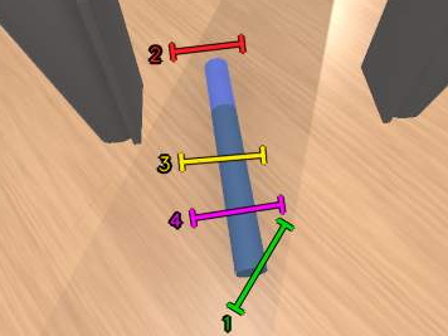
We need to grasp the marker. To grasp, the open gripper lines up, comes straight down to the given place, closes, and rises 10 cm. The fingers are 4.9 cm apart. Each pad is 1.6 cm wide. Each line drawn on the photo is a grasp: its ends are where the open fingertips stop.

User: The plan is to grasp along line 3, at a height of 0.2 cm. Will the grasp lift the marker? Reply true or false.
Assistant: true
